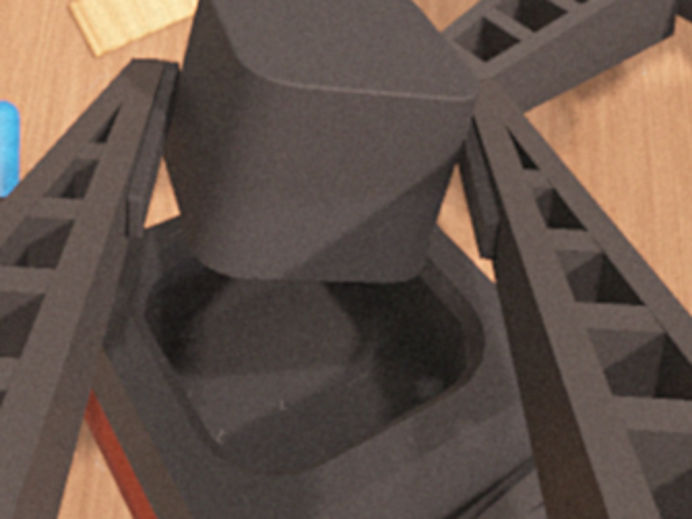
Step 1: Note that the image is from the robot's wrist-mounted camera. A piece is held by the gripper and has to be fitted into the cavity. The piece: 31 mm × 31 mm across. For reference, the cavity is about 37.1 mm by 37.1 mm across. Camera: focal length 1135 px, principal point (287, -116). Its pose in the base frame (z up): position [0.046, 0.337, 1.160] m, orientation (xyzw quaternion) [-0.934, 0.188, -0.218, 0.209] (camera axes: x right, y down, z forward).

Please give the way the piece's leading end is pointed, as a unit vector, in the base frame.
[-0.30, -0.58, -0.76]
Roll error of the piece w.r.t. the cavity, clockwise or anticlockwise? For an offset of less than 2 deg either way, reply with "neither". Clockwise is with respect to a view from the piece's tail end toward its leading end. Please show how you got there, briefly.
Across its leading end, its midline runs from (173, 197) to (393, 208)
Matched to the cavity, that would run from (183, 217) to (379, 190)
So it's rolled about 15° clockwise
Answer: clockwise
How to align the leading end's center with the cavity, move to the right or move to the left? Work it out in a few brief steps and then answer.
Leading end at (287, 203), cavity at (303, 312)
Gap along the axis ≈ 16.2 mm
Pushed straight in, it lands at (288, 293)
Its miss has a component of 14.6 px to the left
Scale that way ≈ 7.32 px/mm
Offset = 14.6 / 7.32 = 2.0 mm
Answer: right
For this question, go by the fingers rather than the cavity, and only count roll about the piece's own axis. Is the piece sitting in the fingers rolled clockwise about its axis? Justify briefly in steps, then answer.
Across its leading end, its midline runs from (173, 197) to (393, 208)
Square in the fingers, that would run from (172, 176) to (400, 229)
So it's rolled about 17° anticlockwise
Answer: no
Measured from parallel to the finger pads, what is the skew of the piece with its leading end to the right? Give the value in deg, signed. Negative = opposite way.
-11
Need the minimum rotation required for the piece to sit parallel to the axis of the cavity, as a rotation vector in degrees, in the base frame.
[0, -14, 11]
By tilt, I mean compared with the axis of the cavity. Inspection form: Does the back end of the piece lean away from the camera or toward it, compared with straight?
The back end leans 9° away from the camera.
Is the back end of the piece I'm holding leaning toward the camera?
No.
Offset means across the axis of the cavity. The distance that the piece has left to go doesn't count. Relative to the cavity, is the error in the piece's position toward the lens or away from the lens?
Away from the lens
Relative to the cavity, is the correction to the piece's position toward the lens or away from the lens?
Toward the lens
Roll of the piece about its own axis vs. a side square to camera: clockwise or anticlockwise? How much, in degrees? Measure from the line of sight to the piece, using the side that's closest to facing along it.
anticlockwise, 25 deg
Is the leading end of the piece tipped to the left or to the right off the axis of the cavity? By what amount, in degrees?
left, 15 deg
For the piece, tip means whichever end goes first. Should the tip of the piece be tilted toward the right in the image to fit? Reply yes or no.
yes
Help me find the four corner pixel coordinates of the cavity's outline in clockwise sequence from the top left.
(122, 276), (344, 182), (499, 352), (247, 487)
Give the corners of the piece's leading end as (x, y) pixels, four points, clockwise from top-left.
(154, 130), (357, 144), (436, 285), (196, 279)
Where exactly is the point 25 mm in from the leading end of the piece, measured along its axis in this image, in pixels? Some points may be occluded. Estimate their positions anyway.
(335, 34)
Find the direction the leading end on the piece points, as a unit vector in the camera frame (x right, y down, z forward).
[-0.24, 0.92, 0.30]
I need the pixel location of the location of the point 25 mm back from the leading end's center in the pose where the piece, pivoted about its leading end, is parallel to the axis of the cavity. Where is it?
(284, 46)
